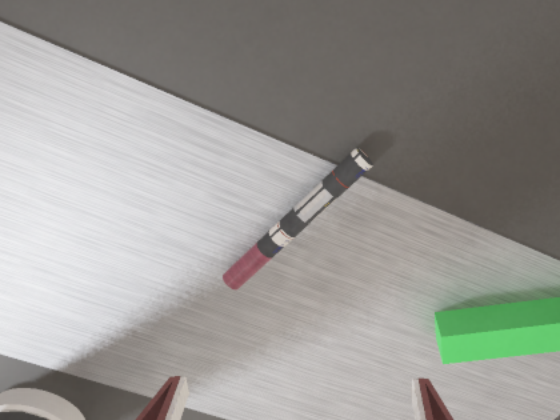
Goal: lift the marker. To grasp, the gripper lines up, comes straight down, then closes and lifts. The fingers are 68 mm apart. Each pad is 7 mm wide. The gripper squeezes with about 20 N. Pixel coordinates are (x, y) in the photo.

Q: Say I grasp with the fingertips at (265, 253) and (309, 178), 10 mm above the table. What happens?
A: A finger hits the marker on the way in.
